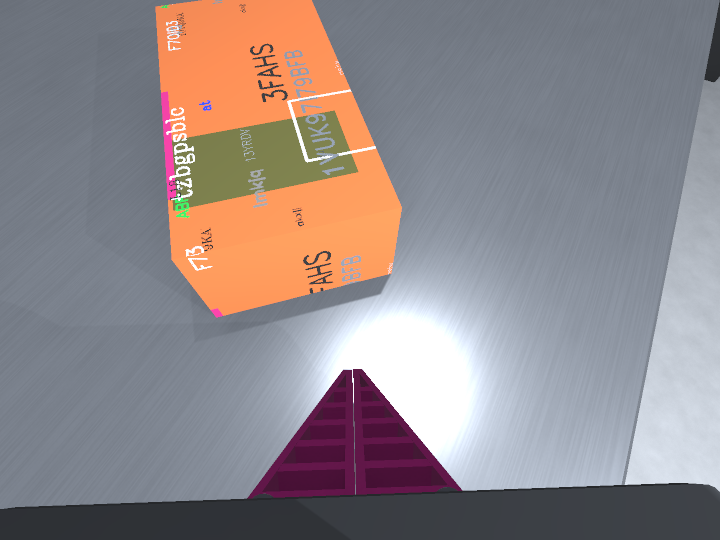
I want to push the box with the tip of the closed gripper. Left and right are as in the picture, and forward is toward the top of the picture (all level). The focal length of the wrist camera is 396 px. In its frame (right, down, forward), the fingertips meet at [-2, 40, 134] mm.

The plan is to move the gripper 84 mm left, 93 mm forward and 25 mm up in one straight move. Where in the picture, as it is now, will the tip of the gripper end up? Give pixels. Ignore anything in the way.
[143, 137]

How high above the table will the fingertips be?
42 mm

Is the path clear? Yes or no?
No
